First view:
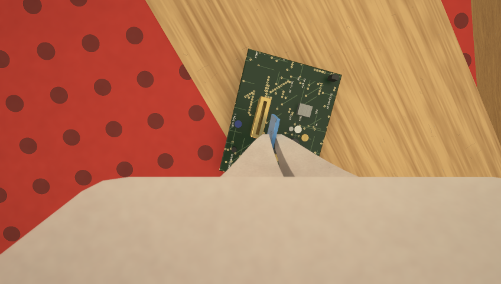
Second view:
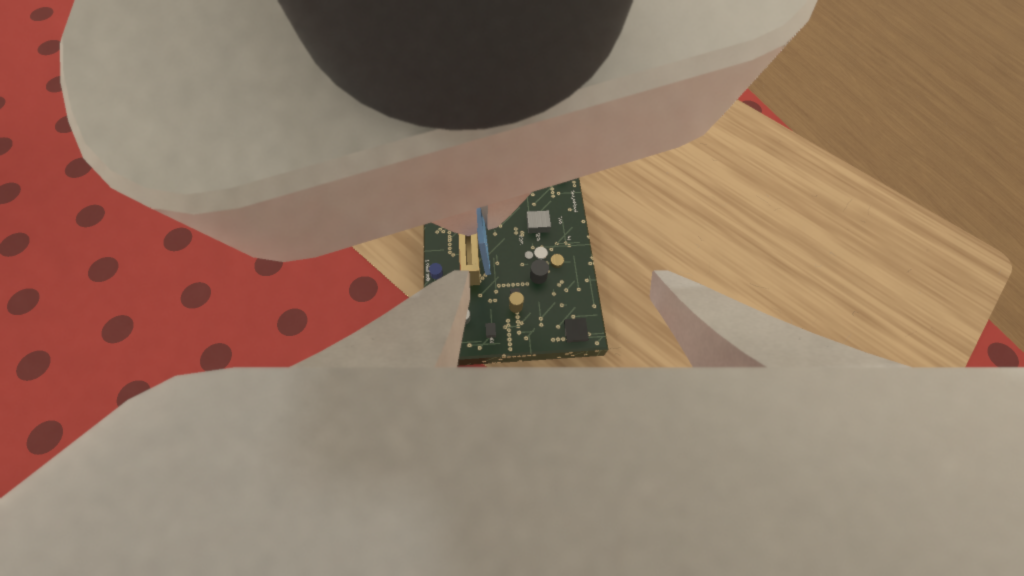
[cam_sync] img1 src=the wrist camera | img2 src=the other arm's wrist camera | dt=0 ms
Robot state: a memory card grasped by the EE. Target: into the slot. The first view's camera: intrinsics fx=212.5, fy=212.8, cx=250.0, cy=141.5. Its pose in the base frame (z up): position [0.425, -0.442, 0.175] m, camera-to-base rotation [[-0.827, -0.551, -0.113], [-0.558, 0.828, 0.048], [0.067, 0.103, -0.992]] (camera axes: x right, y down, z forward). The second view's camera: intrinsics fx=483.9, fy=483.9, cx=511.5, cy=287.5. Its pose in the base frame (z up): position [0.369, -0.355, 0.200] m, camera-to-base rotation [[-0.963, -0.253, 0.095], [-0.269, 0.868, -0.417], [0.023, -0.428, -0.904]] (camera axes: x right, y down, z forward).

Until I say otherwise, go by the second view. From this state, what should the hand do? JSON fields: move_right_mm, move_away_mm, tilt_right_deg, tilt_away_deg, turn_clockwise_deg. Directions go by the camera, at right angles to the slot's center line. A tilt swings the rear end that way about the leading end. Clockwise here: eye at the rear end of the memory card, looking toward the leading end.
{"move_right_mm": -6.7, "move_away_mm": 7.9, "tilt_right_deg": 3, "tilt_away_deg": 7, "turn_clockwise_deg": 3}
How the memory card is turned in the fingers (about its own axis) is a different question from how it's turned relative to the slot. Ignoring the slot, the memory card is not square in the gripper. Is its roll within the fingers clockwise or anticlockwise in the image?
Clockwise
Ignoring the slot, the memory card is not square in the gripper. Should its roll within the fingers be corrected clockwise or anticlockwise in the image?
Anticlockwise
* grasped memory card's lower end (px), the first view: (269, 131)
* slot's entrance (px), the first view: (261, 118)
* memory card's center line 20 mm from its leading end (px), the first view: (271, 136)
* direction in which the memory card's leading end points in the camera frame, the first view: [0.02, -0.21, 0.98]
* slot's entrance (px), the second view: (468, 239)
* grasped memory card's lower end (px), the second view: (485, 247)
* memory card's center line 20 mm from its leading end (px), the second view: (480, 225)
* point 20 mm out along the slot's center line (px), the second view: (464, 212)
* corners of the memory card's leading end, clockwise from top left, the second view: (479, 220), (484, 219), (490, 274), (485, 275)
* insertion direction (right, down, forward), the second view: [-0.02, 0.43, 0.90]
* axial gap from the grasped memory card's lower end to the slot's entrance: 6.1 mm
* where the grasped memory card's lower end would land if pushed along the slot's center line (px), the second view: (485, 254)
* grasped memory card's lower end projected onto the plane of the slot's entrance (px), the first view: (267, 130)
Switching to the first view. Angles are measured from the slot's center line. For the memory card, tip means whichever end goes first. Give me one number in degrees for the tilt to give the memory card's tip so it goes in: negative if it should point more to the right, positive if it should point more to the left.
+5°
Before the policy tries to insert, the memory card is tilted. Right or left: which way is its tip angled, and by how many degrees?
Right, 5 degrees
